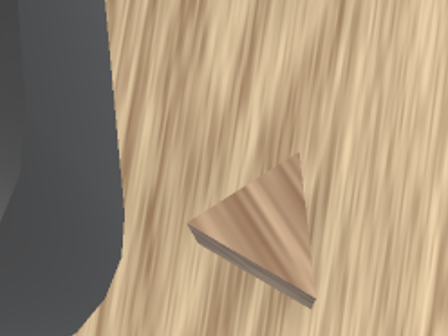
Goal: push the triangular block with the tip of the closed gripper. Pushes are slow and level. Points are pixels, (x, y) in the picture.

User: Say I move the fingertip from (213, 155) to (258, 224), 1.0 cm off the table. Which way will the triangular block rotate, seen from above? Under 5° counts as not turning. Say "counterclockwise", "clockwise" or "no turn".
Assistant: no turn
